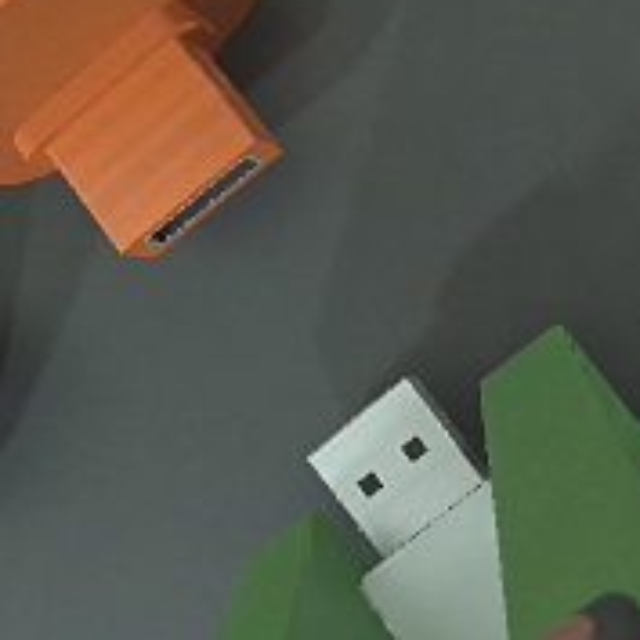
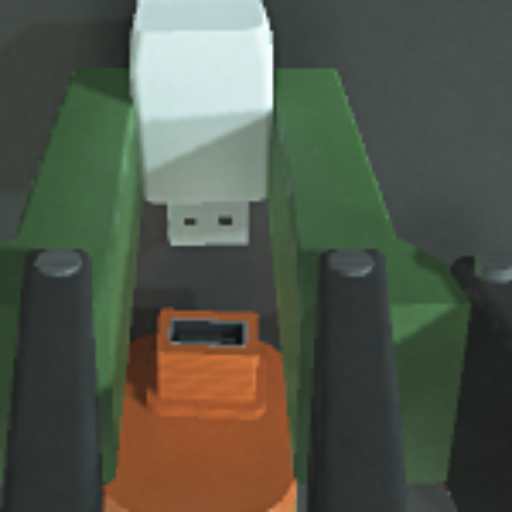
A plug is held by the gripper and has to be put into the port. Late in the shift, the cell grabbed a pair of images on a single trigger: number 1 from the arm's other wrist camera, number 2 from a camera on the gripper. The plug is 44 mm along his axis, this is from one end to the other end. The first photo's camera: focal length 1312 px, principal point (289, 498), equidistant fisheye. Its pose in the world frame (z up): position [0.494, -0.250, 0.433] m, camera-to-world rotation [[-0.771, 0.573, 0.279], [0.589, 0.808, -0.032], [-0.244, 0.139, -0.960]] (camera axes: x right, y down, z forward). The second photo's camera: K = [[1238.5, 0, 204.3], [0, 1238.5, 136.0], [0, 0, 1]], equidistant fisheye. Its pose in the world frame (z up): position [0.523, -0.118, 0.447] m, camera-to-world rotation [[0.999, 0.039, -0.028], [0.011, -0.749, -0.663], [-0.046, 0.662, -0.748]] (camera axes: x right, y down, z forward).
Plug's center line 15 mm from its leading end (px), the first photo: (459, 545)
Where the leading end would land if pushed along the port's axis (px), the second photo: (207, 339)
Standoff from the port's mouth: 26 mm
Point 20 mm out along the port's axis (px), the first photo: (327, 367)
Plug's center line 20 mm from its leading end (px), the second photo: (205, 143)
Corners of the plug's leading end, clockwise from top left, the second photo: (170, 224), (247, 222), (248, 245), (169, 246)
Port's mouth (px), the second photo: (208, 332)
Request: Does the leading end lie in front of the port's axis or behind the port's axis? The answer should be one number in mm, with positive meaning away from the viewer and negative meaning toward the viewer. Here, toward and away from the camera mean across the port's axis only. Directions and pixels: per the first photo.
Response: -2
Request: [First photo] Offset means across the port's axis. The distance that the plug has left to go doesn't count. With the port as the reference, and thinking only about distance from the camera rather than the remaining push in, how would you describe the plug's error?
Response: Closer to the camera than the target
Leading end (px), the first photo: (360, 416)
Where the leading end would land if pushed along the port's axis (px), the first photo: (199, 198)
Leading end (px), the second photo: (209, 234)
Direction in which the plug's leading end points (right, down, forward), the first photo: [-0.60, -0.79, 0.11]
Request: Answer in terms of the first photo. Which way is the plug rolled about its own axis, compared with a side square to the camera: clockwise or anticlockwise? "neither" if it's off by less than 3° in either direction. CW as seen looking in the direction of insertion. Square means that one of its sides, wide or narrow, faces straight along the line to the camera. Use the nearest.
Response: Anticlockwise
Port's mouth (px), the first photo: (203, 200)
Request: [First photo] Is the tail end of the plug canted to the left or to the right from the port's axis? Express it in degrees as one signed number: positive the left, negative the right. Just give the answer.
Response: -1
